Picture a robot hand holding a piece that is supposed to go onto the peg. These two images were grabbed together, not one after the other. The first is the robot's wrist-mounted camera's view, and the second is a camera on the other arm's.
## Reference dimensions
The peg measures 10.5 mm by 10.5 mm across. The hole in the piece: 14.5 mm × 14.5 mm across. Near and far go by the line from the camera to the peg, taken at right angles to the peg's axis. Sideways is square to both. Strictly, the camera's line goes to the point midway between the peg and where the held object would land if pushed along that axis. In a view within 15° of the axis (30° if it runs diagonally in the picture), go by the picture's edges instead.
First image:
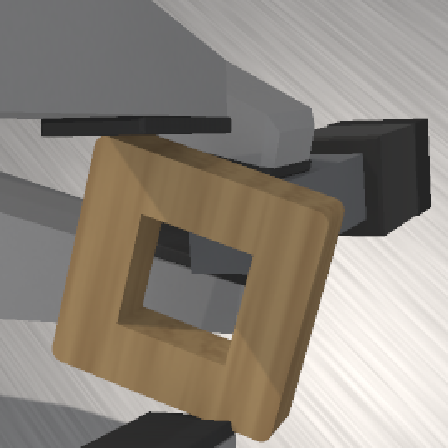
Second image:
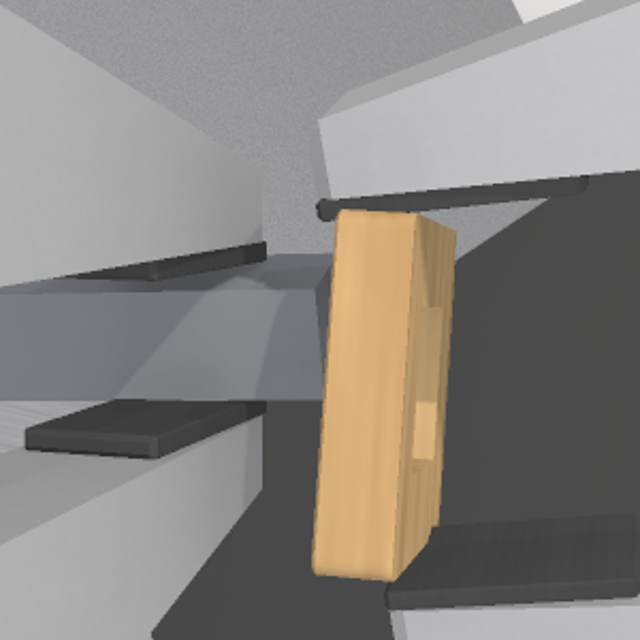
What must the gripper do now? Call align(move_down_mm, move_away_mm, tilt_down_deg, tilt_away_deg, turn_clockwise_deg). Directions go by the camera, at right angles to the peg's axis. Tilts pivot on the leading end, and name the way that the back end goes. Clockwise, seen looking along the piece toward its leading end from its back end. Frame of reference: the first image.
align(-3.6, -3.8, -5, -2, -20)

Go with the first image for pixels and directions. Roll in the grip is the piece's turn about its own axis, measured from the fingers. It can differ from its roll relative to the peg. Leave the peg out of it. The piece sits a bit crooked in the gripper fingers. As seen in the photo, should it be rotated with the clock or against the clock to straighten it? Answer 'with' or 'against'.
against

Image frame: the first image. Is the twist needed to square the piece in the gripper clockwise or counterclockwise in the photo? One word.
counterclockwise
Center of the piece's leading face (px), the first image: (206, 273)
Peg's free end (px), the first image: (227, 232)
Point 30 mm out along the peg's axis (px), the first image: (106, 284)
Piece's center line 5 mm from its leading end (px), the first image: (189, 286)
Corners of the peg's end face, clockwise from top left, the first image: (186, 191), (264, 190), (269, 274), (191, 273)
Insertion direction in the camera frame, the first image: [0.28, -0.10, 0.95]
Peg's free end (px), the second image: (332, 324)
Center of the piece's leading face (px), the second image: (356, 381)
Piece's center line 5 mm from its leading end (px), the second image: (409, 385)
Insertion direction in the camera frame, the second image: [-0.98, 0.03, 0.17]
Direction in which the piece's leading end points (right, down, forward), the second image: [-0.99, -0.05, 0.15]
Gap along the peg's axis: 0.0023 m
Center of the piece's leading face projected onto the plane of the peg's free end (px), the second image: (332, 381)
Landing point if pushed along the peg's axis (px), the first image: (213, 270)
